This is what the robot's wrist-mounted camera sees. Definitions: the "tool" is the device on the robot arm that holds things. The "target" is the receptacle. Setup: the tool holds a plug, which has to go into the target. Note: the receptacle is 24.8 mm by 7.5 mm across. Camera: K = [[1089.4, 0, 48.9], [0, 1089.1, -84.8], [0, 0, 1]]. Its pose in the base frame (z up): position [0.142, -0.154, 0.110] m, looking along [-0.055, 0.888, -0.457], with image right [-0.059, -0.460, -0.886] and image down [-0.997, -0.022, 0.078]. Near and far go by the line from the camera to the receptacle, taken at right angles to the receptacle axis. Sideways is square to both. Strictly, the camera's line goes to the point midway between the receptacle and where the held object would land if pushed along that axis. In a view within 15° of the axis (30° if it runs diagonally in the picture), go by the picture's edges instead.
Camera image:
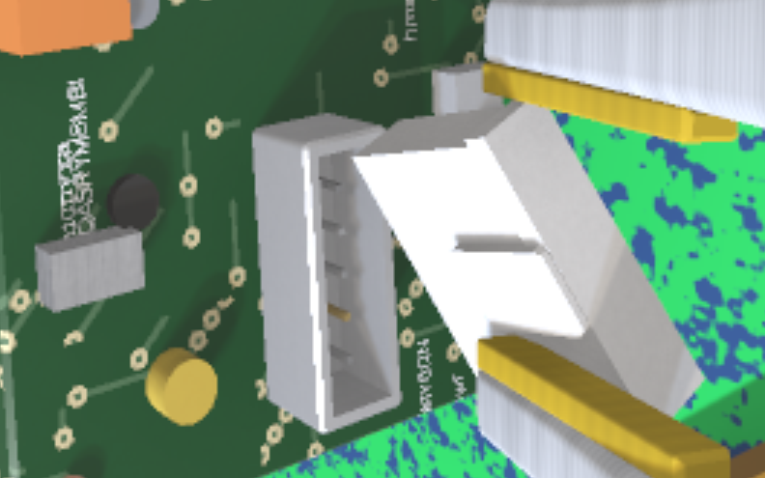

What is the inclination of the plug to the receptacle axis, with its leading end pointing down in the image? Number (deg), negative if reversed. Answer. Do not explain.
+12
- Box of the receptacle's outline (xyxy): [318, 143, 392, 417]
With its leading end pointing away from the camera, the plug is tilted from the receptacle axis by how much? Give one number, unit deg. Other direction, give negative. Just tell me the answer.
+10
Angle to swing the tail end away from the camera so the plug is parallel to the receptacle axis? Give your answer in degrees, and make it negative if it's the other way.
+10
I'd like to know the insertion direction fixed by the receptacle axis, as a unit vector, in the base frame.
[-0.02, 1.00, 0.00]
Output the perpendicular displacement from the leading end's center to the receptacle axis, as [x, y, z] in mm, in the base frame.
[-3.3, -0.1, 4.1]
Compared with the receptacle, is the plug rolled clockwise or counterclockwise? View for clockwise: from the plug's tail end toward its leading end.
Counterclockwise
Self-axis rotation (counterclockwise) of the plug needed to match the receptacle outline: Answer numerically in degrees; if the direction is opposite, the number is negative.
-21
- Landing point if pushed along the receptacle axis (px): (386, 235)
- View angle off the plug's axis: 41 deg
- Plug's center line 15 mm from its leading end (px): (572, 259)
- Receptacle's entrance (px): (356, 278)
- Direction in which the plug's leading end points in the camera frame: [-0.37, 0.25, 0.89]
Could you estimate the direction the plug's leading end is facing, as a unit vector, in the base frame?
[-0.28, 0.96, -0.06]
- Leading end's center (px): (440, 254)
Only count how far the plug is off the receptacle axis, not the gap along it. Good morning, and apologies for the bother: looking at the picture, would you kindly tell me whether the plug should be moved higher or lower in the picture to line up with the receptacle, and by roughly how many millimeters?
Lower, by 4.9 mm
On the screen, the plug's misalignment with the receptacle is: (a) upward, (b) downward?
(a) upward
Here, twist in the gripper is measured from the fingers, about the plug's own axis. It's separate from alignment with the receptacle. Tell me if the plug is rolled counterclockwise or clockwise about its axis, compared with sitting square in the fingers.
Counterclockwise
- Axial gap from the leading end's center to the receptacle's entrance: 0.67 cm
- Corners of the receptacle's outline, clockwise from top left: (318, 157), (378, 143), (392, 395), (333, 417)
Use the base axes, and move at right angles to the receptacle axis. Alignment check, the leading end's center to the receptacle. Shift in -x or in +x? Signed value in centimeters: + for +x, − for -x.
-0.33
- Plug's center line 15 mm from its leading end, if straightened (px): (588, 308)
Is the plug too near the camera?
No
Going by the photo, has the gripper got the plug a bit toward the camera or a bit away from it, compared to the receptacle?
A bit away from the camera, 2.0 mm.
